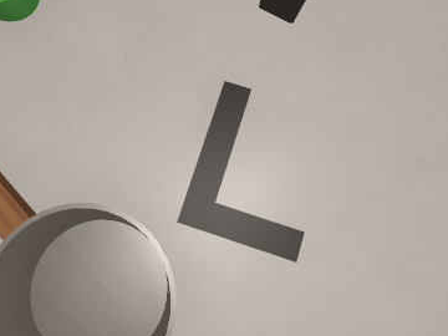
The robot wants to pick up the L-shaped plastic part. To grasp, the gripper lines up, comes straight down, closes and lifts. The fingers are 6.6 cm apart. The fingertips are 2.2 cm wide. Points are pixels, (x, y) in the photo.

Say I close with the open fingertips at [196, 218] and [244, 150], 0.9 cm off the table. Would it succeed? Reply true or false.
false
